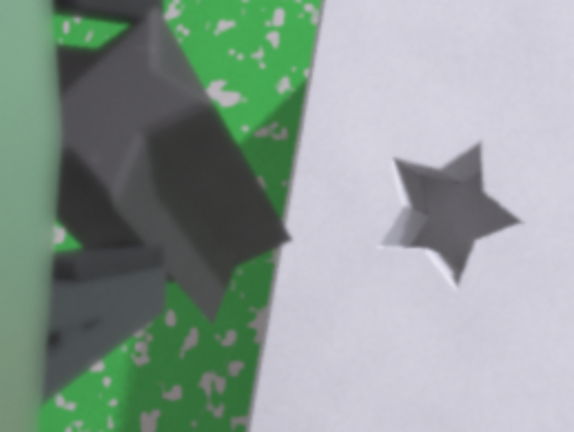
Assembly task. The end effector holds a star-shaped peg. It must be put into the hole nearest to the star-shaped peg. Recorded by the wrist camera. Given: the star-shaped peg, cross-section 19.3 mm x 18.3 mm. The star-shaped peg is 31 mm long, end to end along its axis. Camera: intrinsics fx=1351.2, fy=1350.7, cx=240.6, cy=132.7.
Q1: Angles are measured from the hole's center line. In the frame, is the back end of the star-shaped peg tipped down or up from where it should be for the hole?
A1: up
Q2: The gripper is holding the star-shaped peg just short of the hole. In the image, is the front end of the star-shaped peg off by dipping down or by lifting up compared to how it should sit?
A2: down
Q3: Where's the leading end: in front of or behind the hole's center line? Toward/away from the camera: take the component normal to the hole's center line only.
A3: behind
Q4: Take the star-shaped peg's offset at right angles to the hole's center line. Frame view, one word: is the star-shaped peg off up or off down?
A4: down
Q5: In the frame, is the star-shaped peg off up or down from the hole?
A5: down
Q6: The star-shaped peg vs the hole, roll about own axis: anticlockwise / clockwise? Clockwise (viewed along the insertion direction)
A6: anticlockwise
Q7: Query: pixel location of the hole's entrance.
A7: (444, 211)
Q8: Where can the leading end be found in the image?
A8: (201, 237)
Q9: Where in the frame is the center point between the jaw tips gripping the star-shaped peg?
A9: (143, 133)
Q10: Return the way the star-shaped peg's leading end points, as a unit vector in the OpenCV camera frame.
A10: [0.25, 0.45, 0.86]
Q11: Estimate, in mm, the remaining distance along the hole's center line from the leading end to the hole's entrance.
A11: Unclear when looking along the axis: probably 39 to 58 mm. A look from the side would settle it.
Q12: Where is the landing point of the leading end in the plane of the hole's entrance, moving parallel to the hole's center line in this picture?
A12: (339, 270)
